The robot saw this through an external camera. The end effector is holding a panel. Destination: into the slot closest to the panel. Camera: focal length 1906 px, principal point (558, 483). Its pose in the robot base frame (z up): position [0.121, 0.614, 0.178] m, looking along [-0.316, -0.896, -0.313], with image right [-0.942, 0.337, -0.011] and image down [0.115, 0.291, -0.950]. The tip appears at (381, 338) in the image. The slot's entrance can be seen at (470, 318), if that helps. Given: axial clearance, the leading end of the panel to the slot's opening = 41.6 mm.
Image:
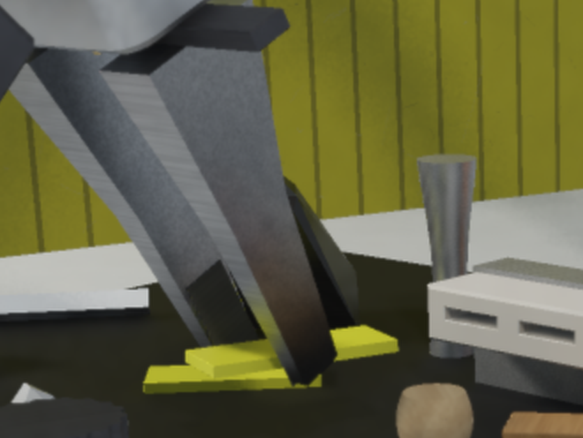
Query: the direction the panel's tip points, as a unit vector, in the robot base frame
[-0.98, -0.21, -0.01]
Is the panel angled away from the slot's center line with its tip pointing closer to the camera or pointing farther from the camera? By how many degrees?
closer, 17.4°
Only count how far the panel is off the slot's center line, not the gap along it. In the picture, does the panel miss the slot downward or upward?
It misses upward in the picture.
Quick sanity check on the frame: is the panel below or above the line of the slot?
Above
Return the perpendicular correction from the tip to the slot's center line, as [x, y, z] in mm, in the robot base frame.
[0.0, 0.0, -1.3]
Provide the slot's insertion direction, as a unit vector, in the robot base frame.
[-0.86, -0.51, 0.00]
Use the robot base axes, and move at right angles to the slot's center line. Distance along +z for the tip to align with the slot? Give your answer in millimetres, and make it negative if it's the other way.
-1
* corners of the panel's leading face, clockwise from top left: (365, 325), (397, 339), (398, 351), (366, 337)
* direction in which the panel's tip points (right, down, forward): [0.85, -0.17, 0.50]
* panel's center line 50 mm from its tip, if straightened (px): (263, 370)
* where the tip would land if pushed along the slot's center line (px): (470, 314)
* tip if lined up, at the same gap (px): (381, 342)
